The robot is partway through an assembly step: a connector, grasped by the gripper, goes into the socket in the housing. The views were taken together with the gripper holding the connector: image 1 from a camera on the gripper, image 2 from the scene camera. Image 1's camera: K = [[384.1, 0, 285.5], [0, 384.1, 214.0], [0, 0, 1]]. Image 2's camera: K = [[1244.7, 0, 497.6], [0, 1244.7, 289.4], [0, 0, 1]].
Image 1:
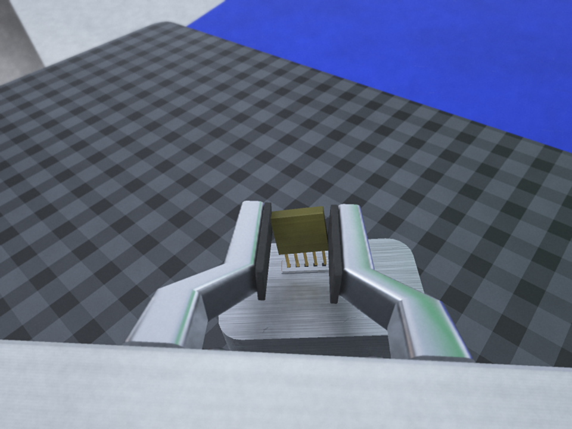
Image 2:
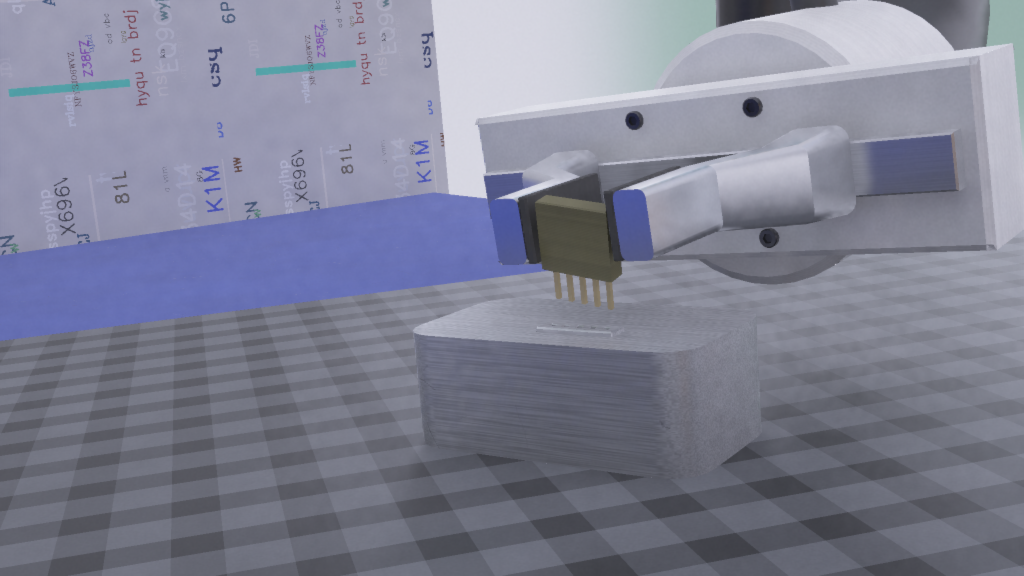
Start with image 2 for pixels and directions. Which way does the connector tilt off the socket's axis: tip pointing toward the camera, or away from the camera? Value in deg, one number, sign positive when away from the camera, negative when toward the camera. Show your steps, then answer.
If it were straight, the connector would be seen about 78° from end-on
It's seen about 64° from end-on
Its rear end leans 78 - 64 = 14° toward the camera, so its tip points away from the camera
Answer: 14
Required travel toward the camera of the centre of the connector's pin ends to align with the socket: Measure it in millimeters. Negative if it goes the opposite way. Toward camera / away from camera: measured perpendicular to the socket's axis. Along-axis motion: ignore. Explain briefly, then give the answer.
Image 2: tip at [584, 303], socket at [579, 326]
Image 1: tip at [306, 265], socket at [306, 265]
Let g be the gap along the axis, d the offset away from image 2's camera, and s the offset to the right in image 2
s ≈ 1.6 mm
In image 2 it looks 5.2 mm out along the axis: 0.98 g + 0.22 d = 5.2
In image 1 it looks 0.0 mm out along the axis: 0.59 g - 0.69 d - 0.42 s = 0.0
Solving: g = 4.6 mm, d = 3.0 mm
Answer: 3.0
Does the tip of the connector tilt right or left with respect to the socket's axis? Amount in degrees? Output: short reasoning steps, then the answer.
Tip at [584, 303]
20 mm back along its center line: [576, 222]
If it were straight, that would be at [578, 216]
The difference has a component of 2.0 px left
At about 4.51 px/mm, that's 2.0 / 4.51 = 0.4 mm
Its rear end leans asin(0.4 / 20) = 1° that way, so its tip points right
Answer: right, 1°
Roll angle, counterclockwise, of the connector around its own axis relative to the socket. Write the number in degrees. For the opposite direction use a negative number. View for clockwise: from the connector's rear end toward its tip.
-3
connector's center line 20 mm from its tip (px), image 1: [298, 222]
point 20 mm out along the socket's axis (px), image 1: [304, 232]
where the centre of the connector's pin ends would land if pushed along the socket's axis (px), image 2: [586, 323]
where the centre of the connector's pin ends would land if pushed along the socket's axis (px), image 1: [307, 272]
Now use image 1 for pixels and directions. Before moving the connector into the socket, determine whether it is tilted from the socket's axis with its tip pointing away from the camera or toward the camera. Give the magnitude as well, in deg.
toward, 13°
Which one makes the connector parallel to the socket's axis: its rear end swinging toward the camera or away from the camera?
toward
